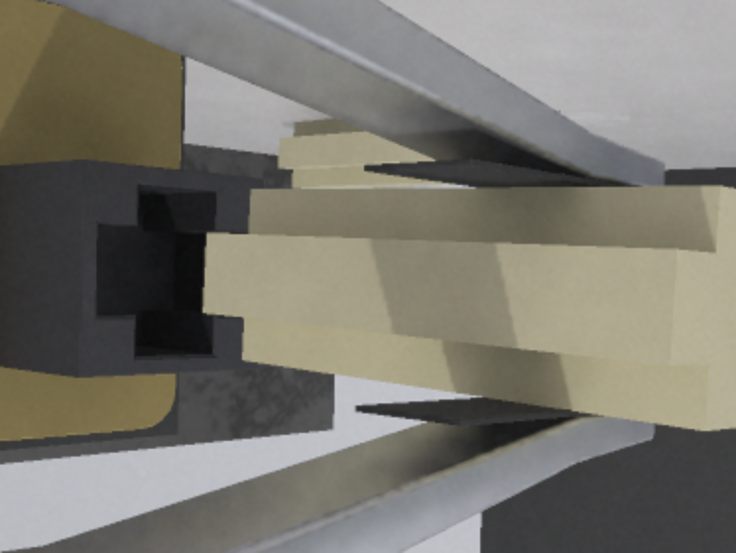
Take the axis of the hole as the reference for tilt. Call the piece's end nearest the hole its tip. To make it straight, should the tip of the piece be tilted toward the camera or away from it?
The tip should be tilted 2° toward the camera.
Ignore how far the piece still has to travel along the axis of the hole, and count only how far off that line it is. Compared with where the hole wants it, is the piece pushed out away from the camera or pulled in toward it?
Pulled in
